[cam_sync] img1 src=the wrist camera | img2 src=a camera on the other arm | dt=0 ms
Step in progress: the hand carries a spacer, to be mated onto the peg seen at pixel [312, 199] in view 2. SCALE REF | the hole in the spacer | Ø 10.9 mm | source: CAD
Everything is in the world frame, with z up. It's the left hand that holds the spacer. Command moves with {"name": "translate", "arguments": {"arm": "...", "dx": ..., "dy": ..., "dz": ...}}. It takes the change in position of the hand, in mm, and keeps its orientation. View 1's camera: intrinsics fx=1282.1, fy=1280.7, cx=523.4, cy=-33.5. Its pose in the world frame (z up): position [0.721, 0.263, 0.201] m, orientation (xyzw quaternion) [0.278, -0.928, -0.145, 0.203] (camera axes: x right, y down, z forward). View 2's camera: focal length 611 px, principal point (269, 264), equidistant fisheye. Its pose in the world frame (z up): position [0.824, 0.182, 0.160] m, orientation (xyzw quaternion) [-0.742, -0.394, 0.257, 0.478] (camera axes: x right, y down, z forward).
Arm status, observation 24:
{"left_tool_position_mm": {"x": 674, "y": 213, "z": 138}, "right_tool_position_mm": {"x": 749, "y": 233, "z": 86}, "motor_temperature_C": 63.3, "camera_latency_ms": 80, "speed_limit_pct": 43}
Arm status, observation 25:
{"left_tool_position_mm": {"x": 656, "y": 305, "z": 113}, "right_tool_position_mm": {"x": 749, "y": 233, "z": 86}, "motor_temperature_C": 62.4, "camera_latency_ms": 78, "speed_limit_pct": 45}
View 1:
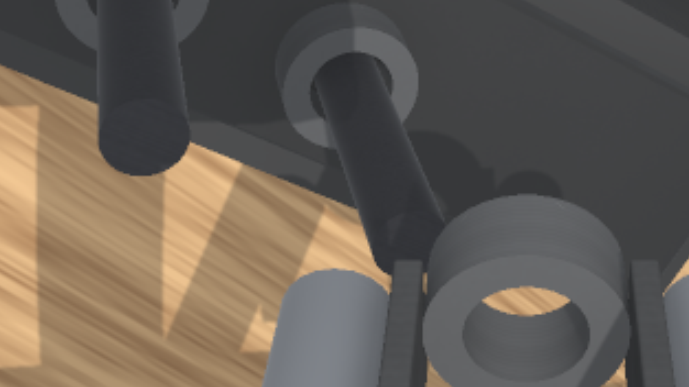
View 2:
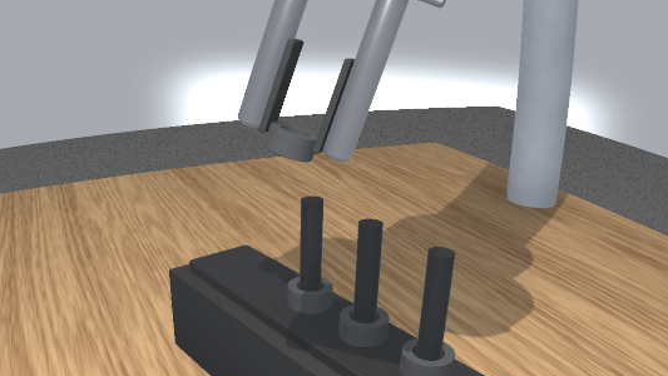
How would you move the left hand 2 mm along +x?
{"name": "translate", "arguments": {"arm": "left", "dx": 2, "dy": 0, "dz": 0}}
